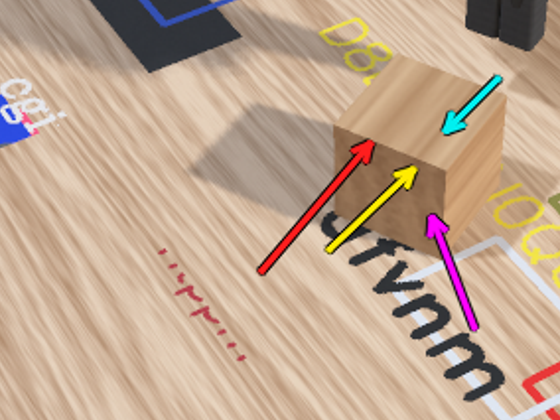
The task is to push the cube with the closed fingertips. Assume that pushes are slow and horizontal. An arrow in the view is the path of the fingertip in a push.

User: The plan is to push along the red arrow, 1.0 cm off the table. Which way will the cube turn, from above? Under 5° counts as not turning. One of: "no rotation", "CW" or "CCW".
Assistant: CW
